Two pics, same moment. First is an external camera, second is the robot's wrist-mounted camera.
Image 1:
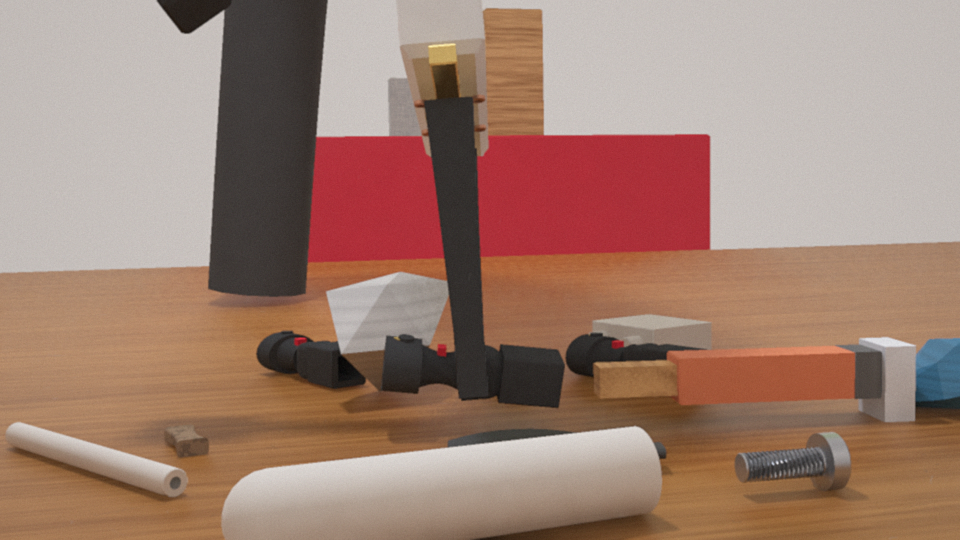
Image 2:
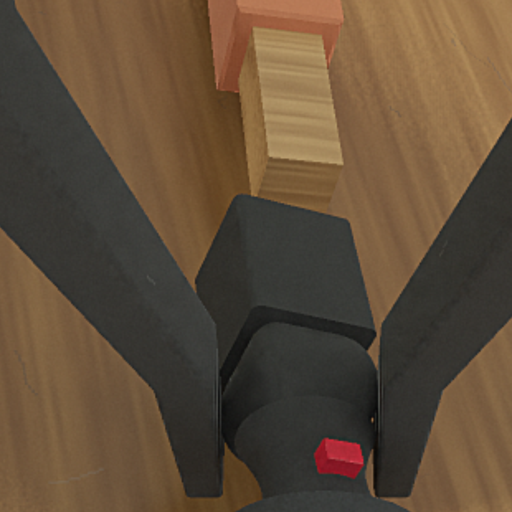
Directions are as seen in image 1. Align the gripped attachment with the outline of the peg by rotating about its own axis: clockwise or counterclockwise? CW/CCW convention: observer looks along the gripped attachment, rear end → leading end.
Counterclockwise
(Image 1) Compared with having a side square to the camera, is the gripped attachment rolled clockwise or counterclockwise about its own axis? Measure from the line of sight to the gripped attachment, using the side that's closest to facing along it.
Clockwise
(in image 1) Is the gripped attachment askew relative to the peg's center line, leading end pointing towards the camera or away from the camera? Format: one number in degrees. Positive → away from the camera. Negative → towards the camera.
2
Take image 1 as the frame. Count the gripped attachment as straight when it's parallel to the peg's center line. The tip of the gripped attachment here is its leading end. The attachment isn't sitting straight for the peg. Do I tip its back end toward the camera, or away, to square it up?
Away
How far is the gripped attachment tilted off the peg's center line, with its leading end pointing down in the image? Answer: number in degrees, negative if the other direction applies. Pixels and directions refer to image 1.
7
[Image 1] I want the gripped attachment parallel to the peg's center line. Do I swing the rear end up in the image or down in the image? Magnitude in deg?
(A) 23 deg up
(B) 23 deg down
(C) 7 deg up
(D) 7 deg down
D
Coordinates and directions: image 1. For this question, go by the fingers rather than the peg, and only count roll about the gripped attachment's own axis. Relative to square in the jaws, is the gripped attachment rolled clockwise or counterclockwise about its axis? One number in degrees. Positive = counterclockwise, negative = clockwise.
-23
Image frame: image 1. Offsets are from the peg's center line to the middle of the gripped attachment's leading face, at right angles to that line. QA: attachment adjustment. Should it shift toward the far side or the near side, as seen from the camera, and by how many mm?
Near side, 4.8 mm
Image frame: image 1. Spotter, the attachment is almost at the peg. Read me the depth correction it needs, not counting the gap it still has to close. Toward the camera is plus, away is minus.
+4.8 mm
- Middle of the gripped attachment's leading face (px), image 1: [558, 378]
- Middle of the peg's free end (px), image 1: [596, 380]
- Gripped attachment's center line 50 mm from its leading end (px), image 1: [414, 365]
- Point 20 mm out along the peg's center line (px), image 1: [538, 382]
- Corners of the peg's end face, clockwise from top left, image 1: [593, 362], [599, 367], [600, 398], [593, 392]
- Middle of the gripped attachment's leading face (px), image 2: [271, 251]
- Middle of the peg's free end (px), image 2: [297, 187]
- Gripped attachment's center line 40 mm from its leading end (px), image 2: [314, 486]
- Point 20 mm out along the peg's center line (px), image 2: [313, 299]
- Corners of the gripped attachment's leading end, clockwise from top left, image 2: [235, 190], [352, 219], [303, 307], [192, 283]
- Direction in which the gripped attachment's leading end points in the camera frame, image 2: [-0.13, -0.74, 0.66]
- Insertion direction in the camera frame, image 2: [-0.10, -0.82, 0.56]
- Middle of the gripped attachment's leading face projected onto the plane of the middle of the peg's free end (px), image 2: [263, 183]
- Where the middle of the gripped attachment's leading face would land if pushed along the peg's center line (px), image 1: [593, 377]
